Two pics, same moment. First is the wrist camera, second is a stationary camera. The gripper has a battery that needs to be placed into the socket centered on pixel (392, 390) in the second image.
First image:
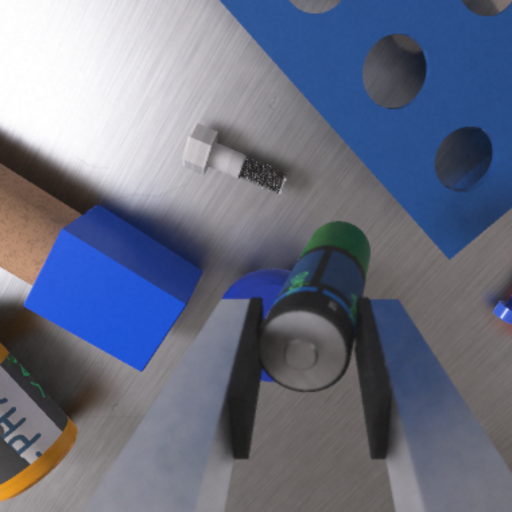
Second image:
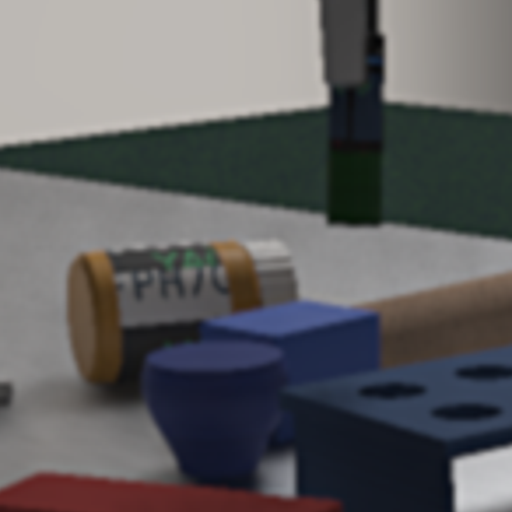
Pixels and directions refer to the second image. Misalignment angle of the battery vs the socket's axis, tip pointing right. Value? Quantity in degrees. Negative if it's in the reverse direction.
-2

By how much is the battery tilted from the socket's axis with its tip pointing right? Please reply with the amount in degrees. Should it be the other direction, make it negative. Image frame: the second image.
-2

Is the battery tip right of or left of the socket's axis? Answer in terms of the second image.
Left

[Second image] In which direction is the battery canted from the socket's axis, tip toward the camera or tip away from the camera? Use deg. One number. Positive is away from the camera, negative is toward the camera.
-9

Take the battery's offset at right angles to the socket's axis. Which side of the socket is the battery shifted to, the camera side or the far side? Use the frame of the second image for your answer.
The far side, 37.6 mm.
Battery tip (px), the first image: (339, 251)
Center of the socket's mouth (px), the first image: (466, 160)
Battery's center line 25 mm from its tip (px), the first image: (324, 291)
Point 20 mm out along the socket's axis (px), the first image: (487, 174)
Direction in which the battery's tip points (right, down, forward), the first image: [0.16, -0.45, 0.88]
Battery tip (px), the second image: (353, 226)
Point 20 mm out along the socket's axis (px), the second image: (390, 311)
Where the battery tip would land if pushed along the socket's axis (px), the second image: (356, 358)
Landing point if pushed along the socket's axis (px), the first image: (333, 213)
